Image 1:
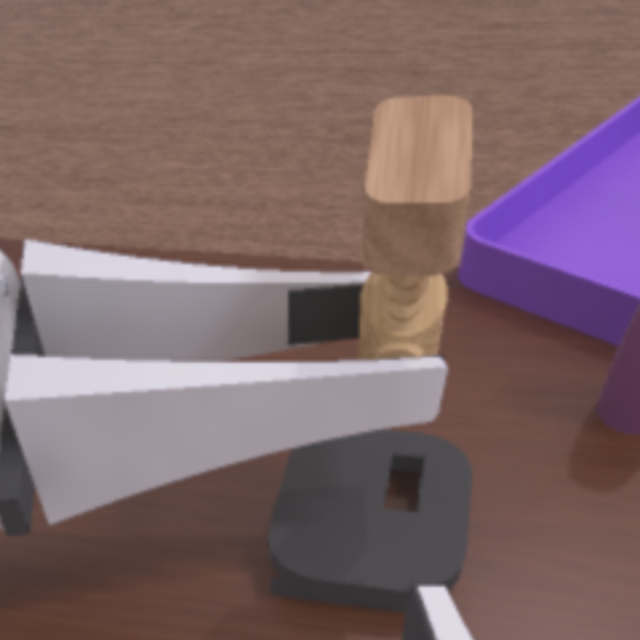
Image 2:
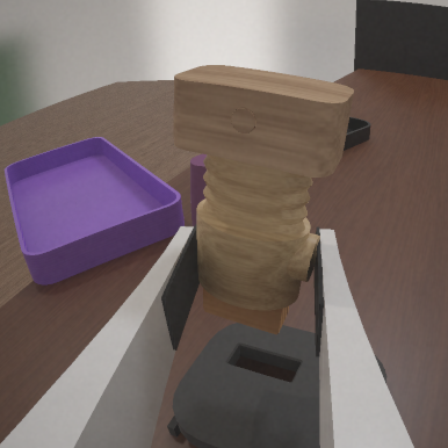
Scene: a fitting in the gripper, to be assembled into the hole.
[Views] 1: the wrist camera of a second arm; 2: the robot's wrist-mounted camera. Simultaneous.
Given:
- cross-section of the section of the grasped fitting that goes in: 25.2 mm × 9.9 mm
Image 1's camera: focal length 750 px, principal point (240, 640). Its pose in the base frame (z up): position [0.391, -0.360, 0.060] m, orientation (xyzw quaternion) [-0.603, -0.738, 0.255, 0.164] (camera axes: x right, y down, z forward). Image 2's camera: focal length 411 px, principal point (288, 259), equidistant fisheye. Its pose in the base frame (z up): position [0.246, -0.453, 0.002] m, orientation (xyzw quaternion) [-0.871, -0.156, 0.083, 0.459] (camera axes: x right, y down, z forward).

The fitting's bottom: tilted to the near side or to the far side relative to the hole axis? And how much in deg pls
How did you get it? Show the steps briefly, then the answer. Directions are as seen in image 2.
If it were straight, the fitting would be seen about 48° from end-on
It's seen about 45° from end-on
Its top leans 48 - 45 = 3° to the near side, so its bottom points to the far side
Answer: far side, 3 degrees
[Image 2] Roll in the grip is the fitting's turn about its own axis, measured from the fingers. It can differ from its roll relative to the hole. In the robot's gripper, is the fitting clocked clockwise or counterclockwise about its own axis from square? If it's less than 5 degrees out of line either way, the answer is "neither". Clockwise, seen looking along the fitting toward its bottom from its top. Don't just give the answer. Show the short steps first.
Across its bottom, its midline runs from (211, 302) to (281, 324)
Square in the fingers, that would run from (208, 309) to (283, 317)
So it's rolled about 15° clockwise
Answer: clockwise
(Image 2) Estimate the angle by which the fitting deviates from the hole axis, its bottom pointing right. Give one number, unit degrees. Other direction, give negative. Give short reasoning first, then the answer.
Bottom at (245, 313)
50 mm back along its center line: (256, 168)
If it were straight, that would be at (234, 164)
The difference has a component of 22.1 px right
At about 4.0 px/mm, that's 22.1 / 4.0 = 5.5 mm
Its top leans asin(5.5 / 50) = 6° that way, so its bottom points left
Answer: -6
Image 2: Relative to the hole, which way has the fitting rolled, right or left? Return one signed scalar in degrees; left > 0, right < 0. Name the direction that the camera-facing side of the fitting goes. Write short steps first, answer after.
Across its bottom, its midline runs from (211, 302) to (281, 324)
Matched to the hole, that would run from (212, 301) to (280, 326)
So it's rolled about 3° right
Answer: -3
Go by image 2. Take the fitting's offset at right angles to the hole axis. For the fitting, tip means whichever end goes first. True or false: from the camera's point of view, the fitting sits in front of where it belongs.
True
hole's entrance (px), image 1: (404, 480)
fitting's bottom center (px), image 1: (392, 399)
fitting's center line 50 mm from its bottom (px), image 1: (409, 244)
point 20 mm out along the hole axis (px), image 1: (411, 432)
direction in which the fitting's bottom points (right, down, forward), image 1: [0.10, 0.47, 0.88]
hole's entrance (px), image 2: (264, 362)
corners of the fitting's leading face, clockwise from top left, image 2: (217, 294), (285, 315), (276, 334), (205, 312)
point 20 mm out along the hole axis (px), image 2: (261, 323)
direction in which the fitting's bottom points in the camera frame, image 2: [-0.12, 0.79, 0.60]
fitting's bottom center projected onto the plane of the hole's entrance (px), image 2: (251, 373)
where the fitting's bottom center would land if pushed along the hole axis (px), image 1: (383, 474)
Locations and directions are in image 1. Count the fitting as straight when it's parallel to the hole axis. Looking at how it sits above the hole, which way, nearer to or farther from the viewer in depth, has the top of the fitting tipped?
Toward the viewer
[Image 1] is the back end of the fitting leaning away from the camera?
no
